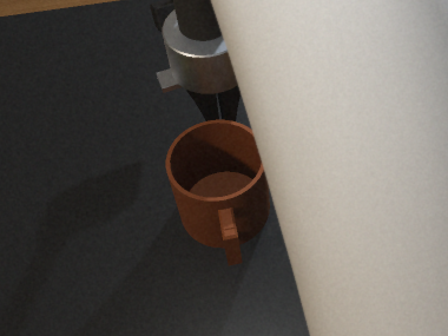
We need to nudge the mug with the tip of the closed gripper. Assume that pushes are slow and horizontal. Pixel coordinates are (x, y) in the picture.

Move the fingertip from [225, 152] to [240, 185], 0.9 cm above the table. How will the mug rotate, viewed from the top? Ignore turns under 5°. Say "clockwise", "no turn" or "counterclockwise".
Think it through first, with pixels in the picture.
In the picture, it goes mostly down.
The center of mass is at [222, 194]. Projected to the push's height, it's at [225, 207].
The push's line passes right of the center of mass.
Pushing down, right of the center of mass, turns it clockwise.
Answer: clockwise
